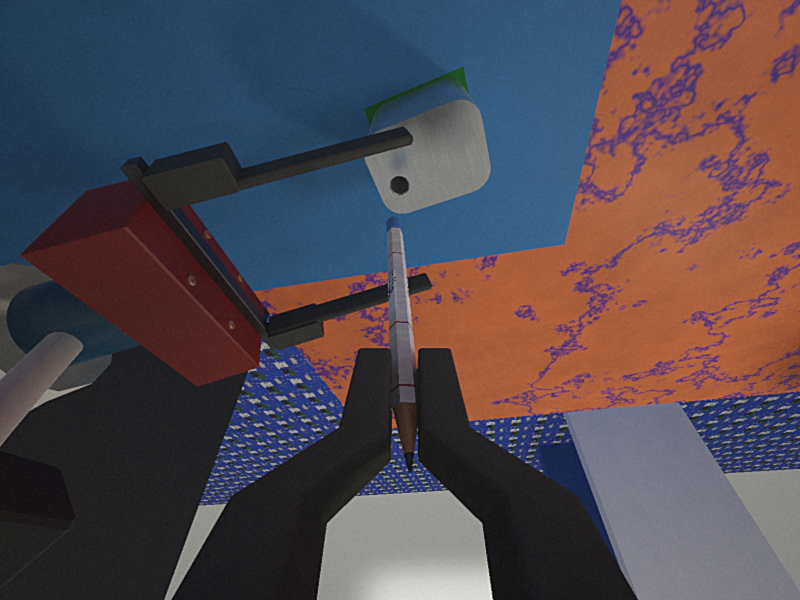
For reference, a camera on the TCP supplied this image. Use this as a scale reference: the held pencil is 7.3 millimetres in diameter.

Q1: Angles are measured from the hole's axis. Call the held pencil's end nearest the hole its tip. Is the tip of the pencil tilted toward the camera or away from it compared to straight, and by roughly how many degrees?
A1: Away from the camera, 4.4°
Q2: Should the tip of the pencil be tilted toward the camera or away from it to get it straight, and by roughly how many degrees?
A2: Toward the camera, 4.4°
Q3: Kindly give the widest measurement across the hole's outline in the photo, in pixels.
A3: 18 px
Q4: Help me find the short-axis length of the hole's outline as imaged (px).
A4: 17 px
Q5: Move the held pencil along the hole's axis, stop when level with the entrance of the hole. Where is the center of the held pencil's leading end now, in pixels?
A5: (396,189)
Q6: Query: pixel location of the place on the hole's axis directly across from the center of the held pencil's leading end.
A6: (397,218)
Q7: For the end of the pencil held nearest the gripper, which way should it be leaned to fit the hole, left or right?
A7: left
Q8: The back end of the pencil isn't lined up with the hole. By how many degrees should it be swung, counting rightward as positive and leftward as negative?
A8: -3.4°
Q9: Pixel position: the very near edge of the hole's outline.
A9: (399,176)
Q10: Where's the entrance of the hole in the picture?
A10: (399,185)
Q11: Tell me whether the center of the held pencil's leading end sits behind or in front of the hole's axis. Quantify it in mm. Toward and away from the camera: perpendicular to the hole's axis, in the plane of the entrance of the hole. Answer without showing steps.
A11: Behind, 2.3 mm
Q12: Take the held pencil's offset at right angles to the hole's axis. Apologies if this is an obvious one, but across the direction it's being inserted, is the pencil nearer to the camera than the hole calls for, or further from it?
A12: further
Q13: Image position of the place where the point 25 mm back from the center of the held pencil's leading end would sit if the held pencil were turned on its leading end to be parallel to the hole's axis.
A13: (391,252)
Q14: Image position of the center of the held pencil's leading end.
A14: (393,222)
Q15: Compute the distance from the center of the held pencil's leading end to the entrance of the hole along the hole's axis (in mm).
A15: 37.2 mm
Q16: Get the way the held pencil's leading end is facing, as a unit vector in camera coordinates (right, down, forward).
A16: [-0.06, -0.62, 0.78]
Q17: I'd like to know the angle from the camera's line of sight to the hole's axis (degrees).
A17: 23.8°
